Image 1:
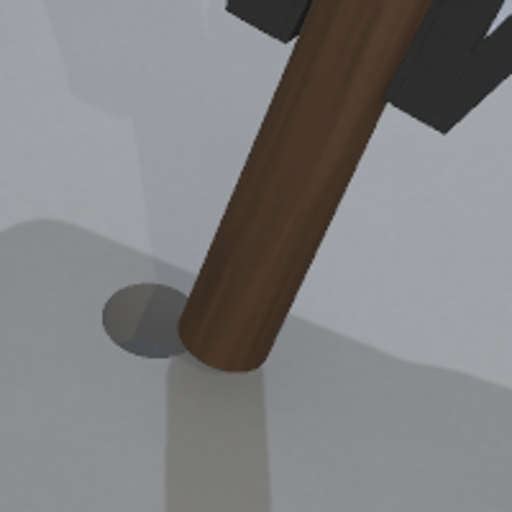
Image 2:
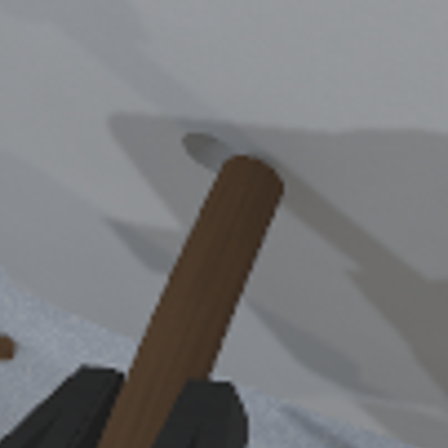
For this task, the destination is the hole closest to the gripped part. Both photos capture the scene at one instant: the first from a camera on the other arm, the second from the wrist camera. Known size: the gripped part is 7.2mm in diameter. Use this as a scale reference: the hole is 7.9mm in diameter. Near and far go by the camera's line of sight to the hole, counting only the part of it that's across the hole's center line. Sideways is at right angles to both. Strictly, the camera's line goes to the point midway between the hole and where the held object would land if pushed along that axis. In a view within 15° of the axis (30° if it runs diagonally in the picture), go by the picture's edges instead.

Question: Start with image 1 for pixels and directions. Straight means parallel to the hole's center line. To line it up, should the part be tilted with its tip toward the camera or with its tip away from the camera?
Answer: Tilt it 6° with its tip away from the camera.
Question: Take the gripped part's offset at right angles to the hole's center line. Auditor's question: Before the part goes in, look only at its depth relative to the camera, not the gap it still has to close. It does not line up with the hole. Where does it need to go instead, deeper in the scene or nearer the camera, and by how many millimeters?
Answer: Deeper in the scene, 2.4 mm
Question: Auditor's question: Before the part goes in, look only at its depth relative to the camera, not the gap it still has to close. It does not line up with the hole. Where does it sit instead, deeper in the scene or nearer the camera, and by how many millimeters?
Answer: Nearer the camera, 2.4 mm
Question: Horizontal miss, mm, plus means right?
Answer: 5.6 mm
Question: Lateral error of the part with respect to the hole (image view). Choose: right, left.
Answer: Right
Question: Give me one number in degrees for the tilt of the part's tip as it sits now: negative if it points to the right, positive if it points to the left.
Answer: +10°
